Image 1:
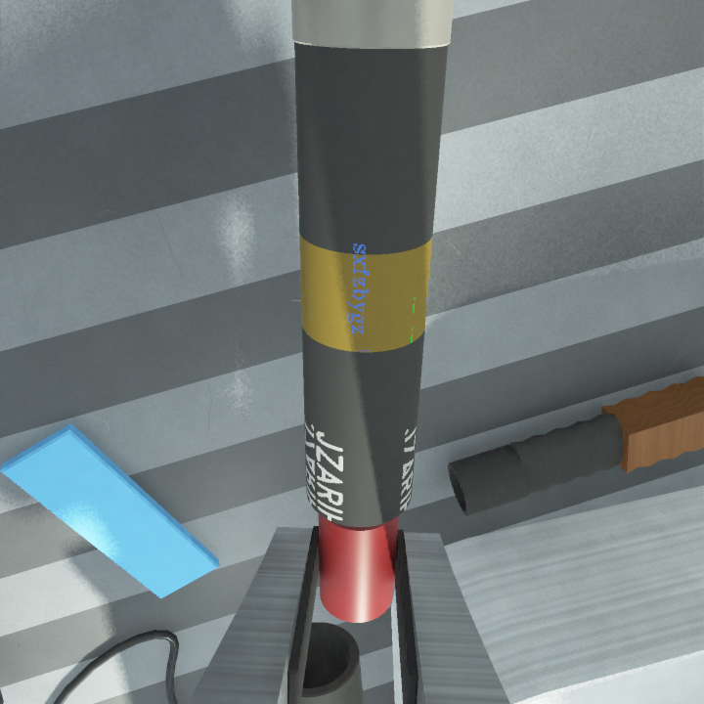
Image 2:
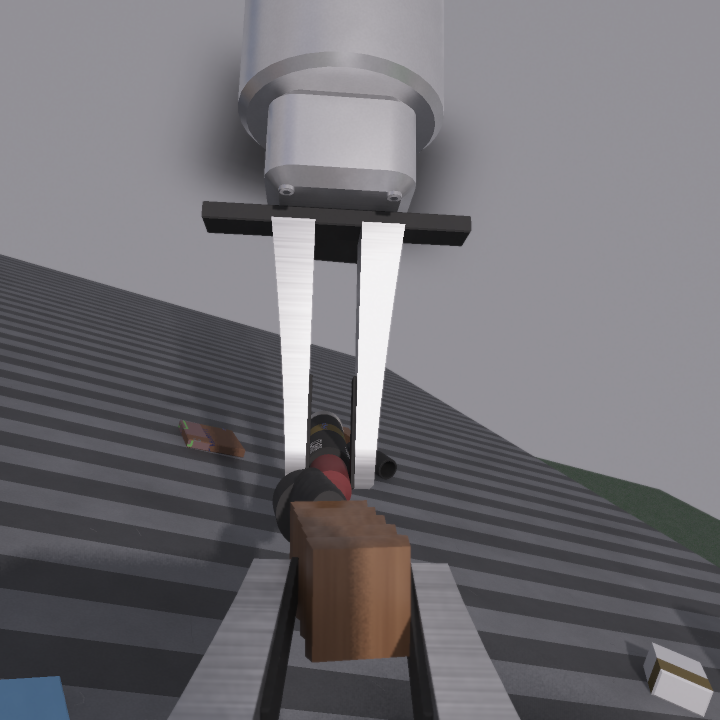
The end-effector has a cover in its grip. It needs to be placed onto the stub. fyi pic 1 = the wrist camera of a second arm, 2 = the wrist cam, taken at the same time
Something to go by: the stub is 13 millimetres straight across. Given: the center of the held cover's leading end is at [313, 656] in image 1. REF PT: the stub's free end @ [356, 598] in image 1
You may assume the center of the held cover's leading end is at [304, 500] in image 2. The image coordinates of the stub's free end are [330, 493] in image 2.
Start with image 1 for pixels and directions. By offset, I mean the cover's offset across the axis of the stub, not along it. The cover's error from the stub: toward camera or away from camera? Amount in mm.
Toward camera, 1.6 mm.

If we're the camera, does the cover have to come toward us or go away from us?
away from us

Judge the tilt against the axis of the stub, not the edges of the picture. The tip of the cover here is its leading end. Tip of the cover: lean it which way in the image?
Right

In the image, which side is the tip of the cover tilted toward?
Left

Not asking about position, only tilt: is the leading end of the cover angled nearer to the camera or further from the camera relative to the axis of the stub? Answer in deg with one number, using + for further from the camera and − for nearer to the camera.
9

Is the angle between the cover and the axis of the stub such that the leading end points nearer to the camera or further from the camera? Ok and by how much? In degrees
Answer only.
further, 9°

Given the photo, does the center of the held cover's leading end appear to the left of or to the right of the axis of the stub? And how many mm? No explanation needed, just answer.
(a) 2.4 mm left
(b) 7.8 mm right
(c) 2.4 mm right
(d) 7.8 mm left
d

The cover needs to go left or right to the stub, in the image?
Right
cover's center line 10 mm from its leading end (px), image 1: [317, 695]
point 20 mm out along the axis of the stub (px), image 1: [354, 668]
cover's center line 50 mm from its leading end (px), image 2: [326, 540]
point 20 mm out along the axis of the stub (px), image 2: [332, 515]
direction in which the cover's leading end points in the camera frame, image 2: [-0.17, 0.05, 0.98]
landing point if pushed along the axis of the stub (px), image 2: [304, 486]
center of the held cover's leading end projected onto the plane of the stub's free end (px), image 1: [311, 606]
